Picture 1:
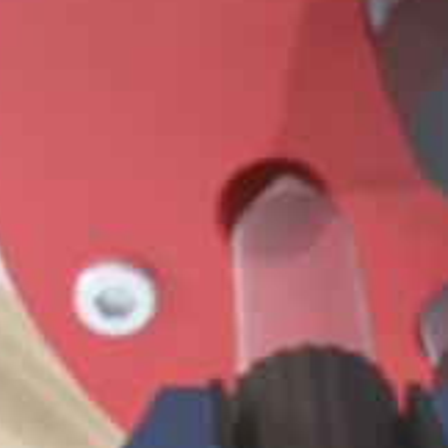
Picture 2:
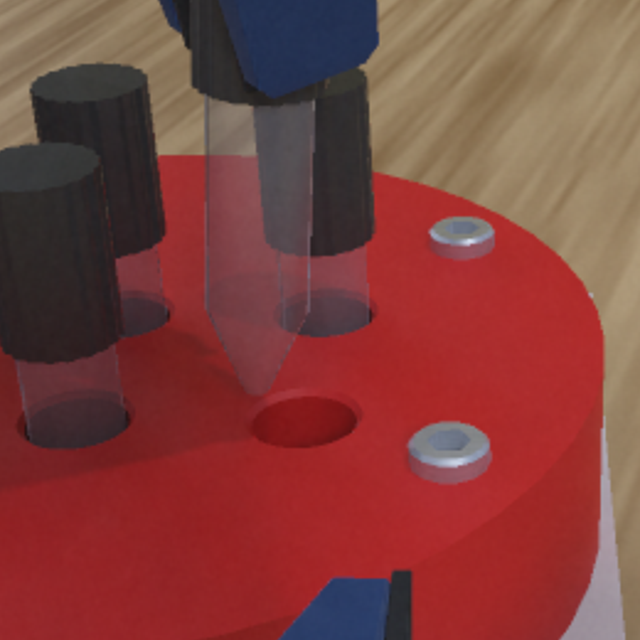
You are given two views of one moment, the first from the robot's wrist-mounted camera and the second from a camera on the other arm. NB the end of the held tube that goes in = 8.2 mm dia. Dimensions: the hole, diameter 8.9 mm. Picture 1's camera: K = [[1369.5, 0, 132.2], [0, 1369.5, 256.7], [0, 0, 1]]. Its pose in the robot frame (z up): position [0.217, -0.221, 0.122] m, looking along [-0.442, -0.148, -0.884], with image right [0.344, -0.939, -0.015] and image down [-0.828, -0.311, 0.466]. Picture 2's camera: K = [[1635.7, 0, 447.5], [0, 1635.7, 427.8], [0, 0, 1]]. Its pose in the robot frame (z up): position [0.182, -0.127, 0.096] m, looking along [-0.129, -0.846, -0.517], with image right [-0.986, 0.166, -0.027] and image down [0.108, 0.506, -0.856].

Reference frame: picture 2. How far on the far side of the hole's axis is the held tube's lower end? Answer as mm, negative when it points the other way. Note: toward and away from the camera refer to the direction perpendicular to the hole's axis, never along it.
-1

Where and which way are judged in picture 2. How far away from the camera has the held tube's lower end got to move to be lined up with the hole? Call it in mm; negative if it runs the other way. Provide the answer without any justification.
1

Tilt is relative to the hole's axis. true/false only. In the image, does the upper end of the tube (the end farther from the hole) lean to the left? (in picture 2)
false

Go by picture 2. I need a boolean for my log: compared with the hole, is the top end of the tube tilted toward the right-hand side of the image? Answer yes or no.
yes

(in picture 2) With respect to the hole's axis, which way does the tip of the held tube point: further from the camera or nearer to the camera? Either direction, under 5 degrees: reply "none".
none
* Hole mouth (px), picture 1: (276, 213)
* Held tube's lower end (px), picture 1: (287, 188)
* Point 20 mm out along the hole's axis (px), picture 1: (300, 347)
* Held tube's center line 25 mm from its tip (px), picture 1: (309, 402)
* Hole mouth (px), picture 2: (303, 417)
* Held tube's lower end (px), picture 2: (256, 389)
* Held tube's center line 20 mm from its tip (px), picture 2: (259, 159)
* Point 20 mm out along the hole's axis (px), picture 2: (285, 197)
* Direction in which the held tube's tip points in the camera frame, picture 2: [-0.07, 0.87, 0.49]
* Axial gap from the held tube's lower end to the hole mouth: 4 mm
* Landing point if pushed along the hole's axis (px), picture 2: (260, 428)
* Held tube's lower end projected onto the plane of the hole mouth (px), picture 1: (282, 167)
